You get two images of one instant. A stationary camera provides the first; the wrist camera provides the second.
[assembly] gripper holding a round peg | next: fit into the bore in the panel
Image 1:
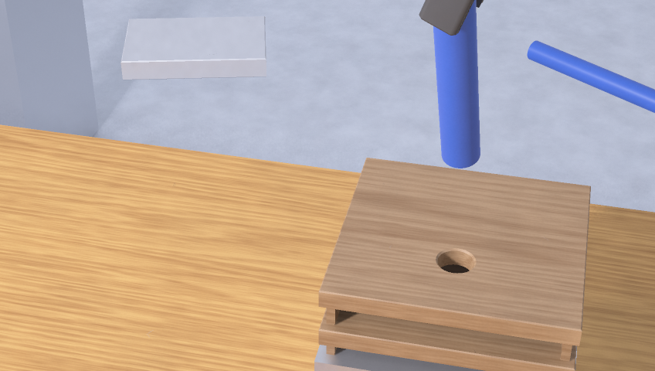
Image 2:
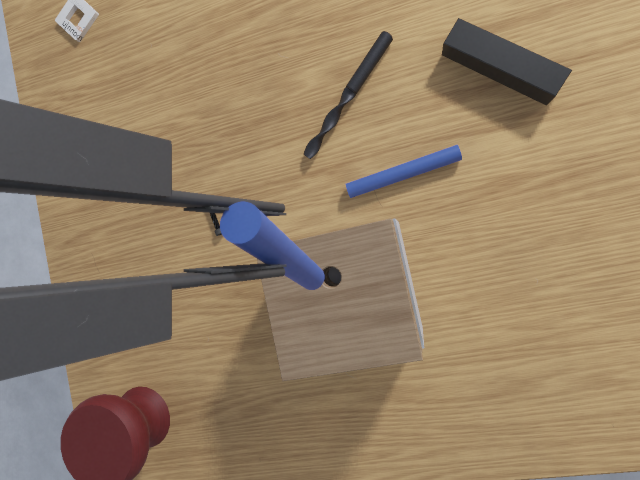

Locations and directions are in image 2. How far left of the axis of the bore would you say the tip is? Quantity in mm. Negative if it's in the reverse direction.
-0.3
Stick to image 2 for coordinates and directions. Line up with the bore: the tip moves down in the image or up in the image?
down
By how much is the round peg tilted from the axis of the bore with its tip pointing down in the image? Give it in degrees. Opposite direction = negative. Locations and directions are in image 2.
15
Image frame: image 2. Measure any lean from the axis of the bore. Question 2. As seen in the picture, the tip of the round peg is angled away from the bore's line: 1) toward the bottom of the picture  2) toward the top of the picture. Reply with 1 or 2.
1
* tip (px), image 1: (460, 154)
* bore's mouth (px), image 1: (455, 260)
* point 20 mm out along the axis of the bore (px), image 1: (460, 213)
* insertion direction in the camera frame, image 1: [-0.01, 0.82, 0.57]
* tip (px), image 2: (312, 277)
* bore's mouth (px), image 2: (330, 277)
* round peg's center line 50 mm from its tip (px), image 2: (282, 254)
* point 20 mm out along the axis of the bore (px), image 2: (323, 280)
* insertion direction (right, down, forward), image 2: [0.23, 0.00, 0.97]
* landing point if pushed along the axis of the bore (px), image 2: (331, 270)
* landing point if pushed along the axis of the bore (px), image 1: (451, 267)
